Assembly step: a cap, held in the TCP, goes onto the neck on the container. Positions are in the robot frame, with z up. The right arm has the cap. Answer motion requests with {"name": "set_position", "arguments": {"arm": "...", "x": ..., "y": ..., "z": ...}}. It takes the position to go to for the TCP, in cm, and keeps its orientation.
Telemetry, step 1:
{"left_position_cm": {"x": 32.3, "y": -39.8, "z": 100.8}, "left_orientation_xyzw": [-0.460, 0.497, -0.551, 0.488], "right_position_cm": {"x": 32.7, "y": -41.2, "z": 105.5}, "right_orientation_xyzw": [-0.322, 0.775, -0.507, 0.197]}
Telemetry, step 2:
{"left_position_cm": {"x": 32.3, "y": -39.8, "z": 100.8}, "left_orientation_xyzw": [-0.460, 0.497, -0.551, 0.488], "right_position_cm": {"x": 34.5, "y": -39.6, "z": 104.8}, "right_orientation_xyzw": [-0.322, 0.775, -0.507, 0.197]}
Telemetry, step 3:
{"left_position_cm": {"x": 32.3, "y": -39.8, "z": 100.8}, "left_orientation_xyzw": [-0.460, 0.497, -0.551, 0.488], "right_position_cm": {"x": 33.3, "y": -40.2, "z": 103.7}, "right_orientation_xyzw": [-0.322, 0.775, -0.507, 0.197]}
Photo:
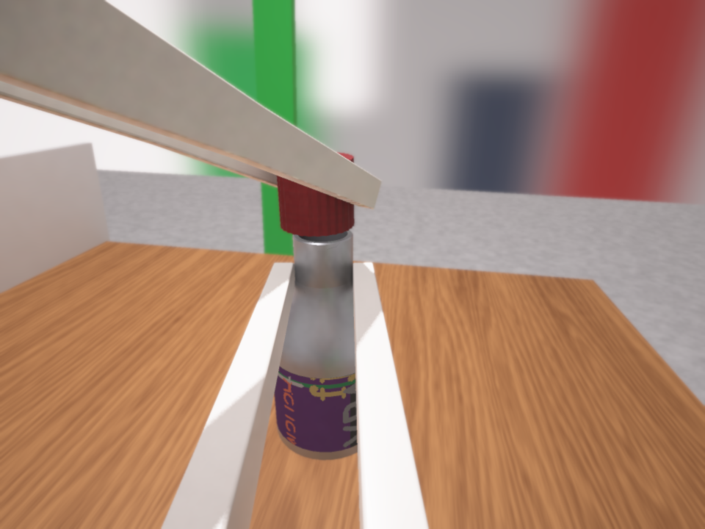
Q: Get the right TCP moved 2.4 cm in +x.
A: {"name": "set_position", "arguments": {"arm": "right", "x": 35.7, "y": -40.2, "z": 103.7}}
